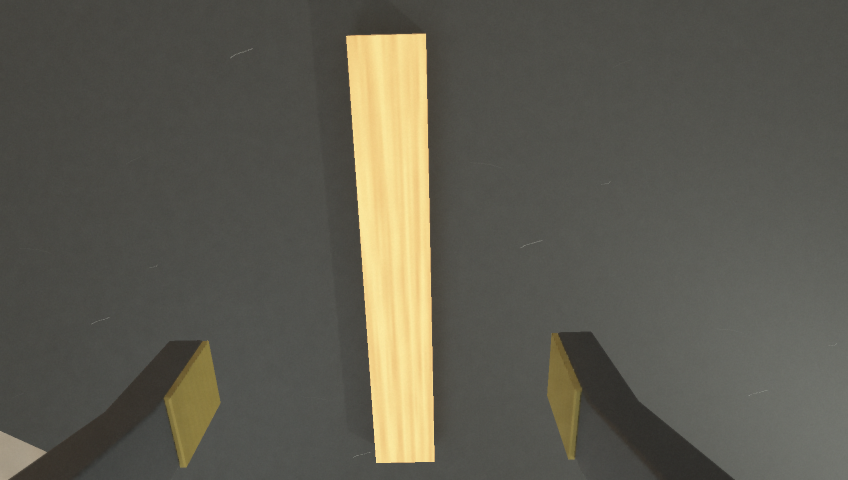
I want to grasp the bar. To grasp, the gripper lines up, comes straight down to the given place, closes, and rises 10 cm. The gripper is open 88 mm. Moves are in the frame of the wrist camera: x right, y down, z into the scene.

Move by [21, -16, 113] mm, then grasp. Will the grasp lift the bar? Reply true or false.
true

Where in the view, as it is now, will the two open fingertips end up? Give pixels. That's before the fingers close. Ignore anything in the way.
[351, 279] and [539, 275]

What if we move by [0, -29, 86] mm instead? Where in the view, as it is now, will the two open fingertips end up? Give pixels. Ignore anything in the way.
[293, 254] and [502, 249]

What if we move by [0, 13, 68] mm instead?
[281, 364] and [509, 359]
